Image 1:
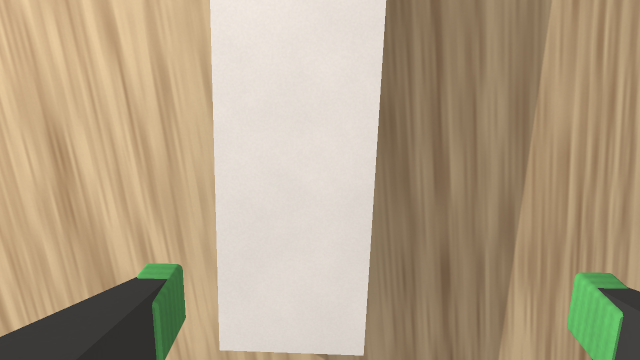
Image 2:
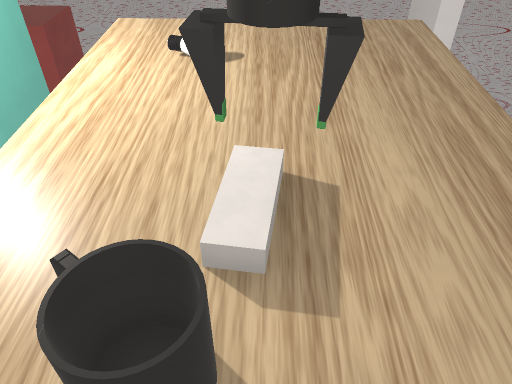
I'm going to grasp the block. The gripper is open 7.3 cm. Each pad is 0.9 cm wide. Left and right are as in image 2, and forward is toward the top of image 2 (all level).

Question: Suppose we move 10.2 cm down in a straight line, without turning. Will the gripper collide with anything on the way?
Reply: Yes
